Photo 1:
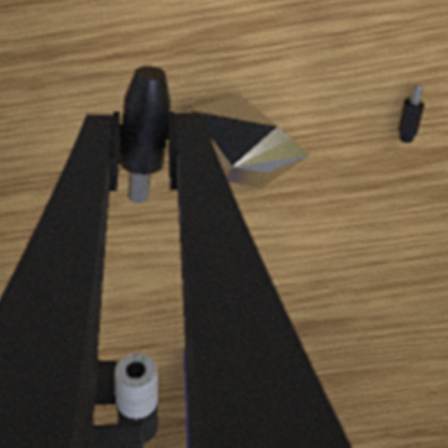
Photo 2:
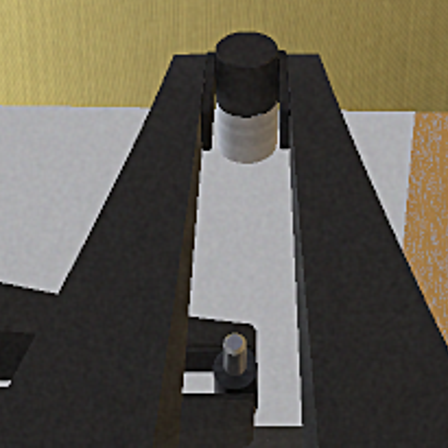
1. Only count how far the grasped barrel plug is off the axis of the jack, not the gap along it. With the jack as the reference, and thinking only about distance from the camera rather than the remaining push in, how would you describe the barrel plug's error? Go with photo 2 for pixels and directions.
Further from the camera than the target
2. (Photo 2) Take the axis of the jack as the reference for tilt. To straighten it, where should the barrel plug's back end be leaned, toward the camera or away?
It should be leaned toward the camera.
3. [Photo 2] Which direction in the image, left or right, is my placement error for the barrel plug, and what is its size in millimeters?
Left, 3.5 mm
